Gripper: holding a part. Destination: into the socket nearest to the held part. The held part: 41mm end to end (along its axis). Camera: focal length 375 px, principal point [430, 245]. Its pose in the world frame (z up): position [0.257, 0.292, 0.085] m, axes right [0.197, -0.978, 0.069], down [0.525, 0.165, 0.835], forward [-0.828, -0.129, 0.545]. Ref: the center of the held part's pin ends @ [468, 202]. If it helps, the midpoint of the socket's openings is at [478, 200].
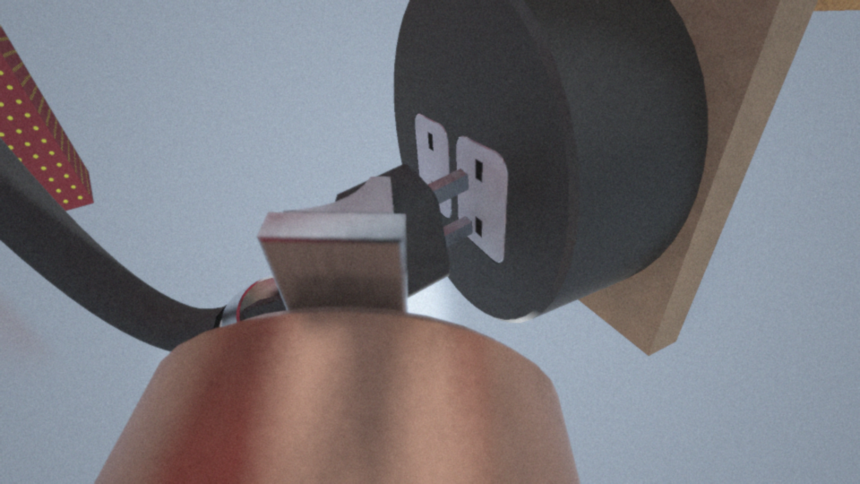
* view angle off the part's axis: 69.2 deg
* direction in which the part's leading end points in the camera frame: [0.86, -0.45, 0.22]
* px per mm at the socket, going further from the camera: 1.3
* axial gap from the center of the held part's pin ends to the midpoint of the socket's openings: 4 mm
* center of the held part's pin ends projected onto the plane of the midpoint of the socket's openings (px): [478, 199]
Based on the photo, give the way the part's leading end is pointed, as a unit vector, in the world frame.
[-0.25, -0.95, -0.20]
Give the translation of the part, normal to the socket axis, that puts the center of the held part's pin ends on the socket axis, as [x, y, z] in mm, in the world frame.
[0.2, 0.0, 0.0]
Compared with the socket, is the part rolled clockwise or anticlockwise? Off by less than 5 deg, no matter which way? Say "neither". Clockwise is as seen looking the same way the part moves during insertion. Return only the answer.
clockwise
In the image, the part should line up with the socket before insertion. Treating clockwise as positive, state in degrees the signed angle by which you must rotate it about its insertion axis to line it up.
-12.8°
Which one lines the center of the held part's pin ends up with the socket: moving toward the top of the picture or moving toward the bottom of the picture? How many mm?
0 mm
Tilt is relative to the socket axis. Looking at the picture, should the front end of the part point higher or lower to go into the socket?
lower
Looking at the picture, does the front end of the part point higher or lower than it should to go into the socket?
higher
